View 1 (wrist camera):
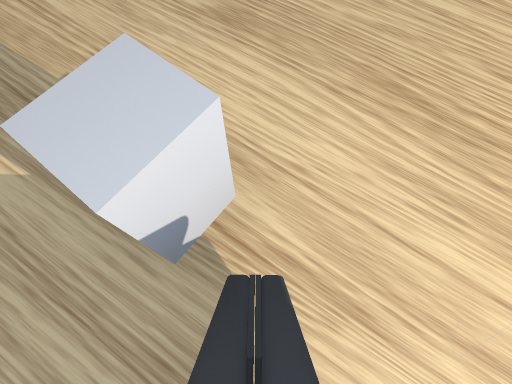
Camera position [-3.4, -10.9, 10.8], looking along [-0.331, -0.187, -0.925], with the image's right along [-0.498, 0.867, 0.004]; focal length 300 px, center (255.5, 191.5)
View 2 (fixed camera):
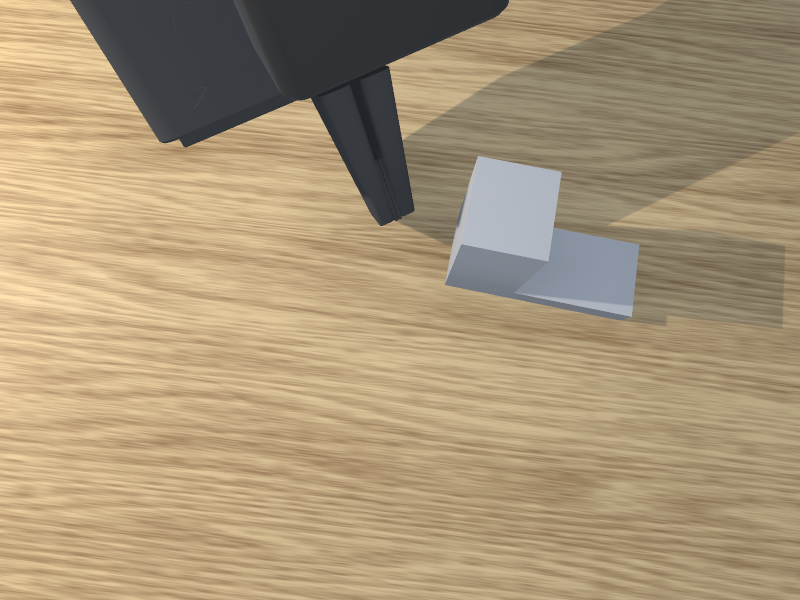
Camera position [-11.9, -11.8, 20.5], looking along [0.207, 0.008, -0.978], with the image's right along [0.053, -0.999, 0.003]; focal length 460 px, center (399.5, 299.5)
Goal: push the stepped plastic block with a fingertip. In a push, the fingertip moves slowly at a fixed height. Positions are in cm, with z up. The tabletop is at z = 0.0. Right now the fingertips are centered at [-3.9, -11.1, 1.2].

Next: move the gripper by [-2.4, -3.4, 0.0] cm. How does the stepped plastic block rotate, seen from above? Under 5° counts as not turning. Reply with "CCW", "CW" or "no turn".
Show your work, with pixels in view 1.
The push goes from [255, 296] to [205, 183].
In view 1, it goes mostly up.
The center of mass is at [139, 163]. Projected to the push's height, it's at [151, 178].
The push's line passes right of the center of mass.
Pushing up, right of the center of mass, turns it counterclockwise.
Answer: CCW
